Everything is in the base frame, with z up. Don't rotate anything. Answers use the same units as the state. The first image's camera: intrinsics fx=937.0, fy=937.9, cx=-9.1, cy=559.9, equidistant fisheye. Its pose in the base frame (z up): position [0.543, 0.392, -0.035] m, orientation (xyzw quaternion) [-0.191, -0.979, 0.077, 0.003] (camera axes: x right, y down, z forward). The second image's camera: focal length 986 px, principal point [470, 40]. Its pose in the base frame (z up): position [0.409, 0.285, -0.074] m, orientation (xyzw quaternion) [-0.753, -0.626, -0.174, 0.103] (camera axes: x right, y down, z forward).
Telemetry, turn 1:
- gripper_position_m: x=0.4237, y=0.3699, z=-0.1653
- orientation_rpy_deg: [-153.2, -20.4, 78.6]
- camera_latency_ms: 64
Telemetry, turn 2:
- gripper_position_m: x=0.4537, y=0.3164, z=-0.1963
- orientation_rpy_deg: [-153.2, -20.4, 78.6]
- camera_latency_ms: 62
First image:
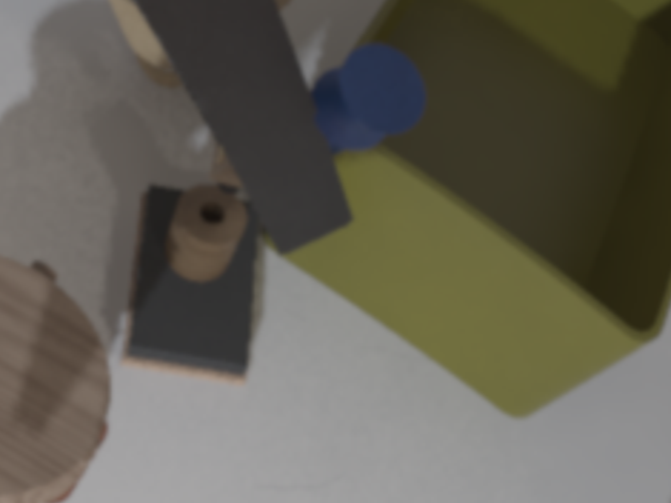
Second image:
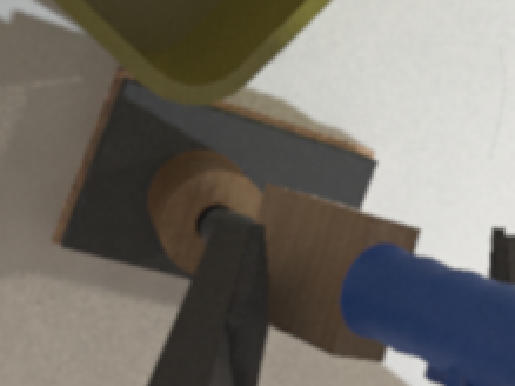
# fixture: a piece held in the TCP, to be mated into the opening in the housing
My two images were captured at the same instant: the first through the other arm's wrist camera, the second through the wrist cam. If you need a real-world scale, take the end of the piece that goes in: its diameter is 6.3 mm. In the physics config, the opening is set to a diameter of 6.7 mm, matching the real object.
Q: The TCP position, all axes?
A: x=0.4537, y=0.3164, z=-0.1963

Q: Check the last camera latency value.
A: 62 ms
